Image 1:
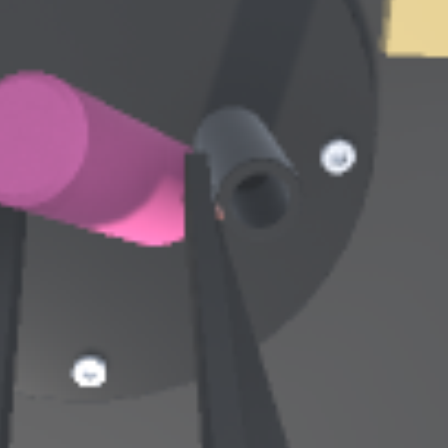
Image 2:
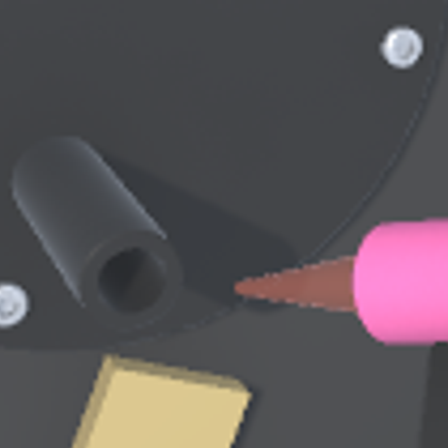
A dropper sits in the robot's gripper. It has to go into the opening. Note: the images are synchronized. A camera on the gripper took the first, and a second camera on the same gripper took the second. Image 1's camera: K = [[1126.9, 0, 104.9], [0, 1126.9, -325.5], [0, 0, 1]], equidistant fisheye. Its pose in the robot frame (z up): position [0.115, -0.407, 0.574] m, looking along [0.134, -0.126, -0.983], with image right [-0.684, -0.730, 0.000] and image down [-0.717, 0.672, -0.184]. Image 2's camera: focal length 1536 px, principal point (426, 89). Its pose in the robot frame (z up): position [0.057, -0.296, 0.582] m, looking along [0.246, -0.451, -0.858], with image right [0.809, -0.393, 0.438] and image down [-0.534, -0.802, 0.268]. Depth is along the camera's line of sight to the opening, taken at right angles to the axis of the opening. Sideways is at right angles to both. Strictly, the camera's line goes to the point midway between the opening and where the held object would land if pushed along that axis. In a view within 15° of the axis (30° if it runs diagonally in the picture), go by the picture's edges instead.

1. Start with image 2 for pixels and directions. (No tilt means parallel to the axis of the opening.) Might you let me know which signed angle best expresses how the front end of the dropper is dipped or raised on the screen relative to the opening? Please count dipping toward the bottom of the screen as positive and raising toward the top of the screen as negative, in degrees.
+16°

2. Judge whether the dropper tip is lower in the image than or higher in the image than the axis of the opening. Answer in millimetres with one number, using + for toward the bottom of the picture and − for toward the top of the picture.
-6.9

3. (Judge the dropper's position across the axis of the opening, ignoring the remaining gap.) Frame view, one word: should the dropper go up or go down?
down

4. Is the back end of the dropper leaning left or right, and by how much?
Right, 29°

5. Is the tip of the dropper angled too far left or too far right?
Too far left

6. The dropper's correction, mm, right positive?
-7.1 mm

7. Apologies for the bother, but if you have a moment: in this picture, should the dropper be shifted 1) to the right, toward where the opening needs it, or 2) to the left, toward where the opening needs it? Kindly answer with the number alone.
2
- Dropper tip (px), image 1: (219, 214)
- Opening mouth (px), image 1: (260, 200)
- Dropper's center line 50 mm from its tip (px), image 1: (54, 151)
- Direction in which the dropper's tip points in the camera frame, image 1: [0.41, 0.53, 0.74]
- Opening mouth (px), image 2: (132, 281)
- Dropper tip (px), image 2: (239, 288)
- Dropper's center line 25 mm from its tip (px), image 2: (408, 282)
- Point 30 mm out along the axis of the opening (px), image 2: (204, 380)
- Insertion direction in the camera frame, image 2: [-0.44, -0.27, 0.86]
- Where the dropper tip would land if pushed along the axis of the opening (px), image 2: (182, 223)
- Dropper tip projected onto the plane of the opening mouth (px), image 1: (205, 174)
